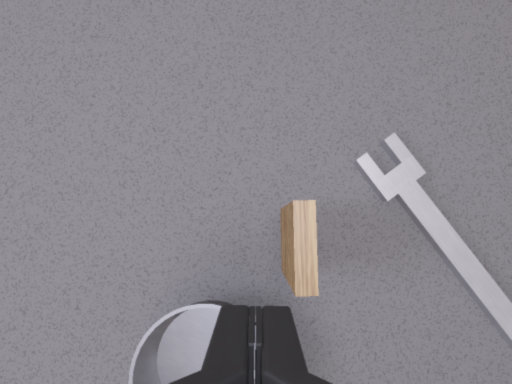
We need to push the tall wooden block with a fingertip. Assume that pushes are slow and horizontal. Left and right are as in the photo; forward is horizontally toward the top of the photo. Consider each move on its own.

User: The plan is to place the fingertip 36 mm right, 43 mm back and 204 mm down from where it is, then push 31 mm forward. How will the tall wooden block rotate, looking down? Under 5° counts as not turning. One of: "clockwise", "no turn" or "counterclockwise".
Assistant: no turn

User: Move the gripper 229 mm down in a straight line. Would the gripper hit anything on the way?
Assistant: Yes

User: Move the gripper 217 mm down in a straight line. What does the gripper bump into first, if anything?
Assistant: The tall wooden block

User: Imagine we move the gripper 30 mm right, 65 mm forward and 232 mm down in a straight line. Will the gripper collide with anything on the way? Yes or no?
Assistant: Yes
